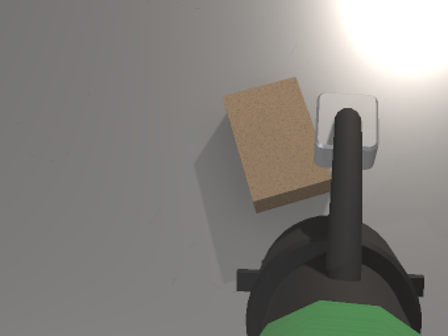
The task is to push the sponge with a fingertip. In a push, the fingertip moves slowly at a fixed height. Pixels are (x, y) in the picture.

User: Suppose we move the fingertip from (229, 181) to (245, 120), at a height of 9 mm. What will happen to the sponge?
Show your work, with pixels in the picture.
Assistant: In the picture, it goes mostly up.
The center of mass is at (276, 143).
The push's line passes left of the center of mass.
Pushing up, left of the center of mass, turns it clockwise.
Answer: It slides, and turns clockwise by about 15° (seen from above).
